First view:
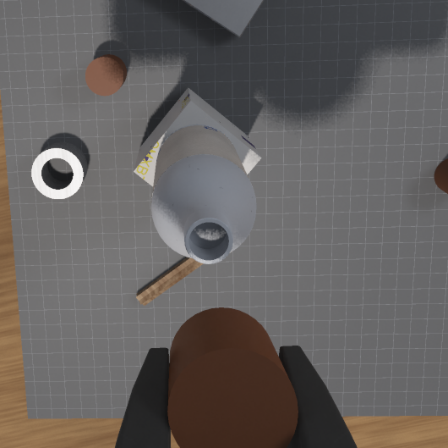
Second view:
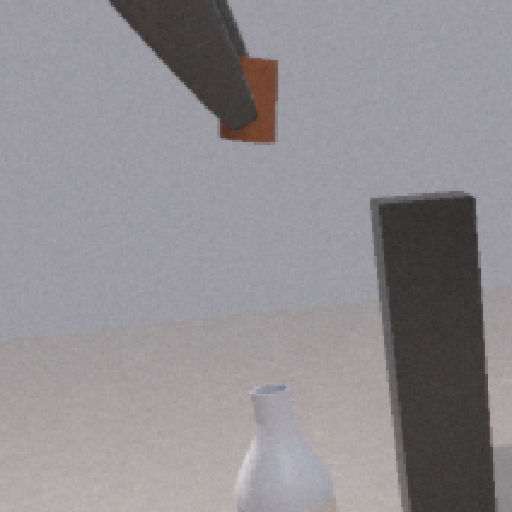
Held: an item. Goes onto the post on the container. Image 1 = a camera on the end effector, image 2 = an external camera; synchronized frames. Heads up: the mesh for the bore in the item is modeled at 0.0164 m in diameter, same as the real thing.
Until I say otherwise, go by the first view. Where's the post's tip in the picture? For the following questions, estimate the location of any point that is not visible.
(208,241)
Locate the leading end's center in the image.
(221,358)
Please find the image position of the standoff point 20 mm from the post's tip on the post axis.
(212,262)
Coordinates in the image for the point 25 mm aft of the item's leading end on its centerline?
(231,406)
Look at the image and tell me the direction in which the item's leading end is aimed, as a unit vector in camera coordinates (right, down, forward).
[0.05, -0.09, 0.99]
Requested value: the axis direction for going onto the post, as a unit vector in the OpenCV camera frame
[0.05, -0.25, 0.97]
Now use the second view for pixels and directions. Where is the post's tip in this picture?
(269,389)
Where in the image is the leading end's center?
(247,140)
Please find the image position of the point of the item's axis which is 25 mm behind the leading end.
(248,63)
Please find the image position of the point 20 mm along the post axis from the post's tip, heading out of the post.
(262,338)
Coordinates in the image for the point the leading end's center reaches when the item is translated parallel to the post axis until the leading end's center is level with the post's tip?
(283,387)
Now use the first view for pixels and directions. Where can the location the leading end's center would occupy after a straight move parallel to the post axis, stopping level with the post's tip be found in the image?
(203,225)
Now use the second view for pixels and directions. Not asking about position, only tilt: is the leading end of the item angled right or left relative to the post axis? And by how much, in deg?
left, 9°
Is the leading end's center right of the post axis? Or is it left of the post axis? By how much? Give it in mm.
right, 5 mm
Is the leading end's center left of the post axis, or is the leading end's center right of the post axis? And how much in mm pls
right, 5 mm
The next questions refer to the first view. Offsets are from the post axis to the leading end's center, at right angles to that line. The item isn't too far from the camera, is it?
No, it isn't.
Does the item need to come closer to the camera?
No.
